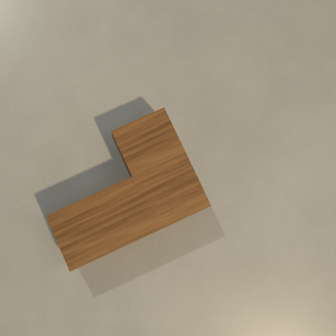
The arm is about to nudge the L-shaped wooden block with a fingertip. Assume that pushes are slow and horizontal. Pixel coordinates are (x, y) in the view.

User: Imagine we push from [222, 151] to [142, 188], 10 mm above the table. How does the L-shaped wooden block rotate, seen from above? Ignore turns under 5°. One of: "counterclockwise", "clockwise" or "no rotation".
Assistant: no rotation
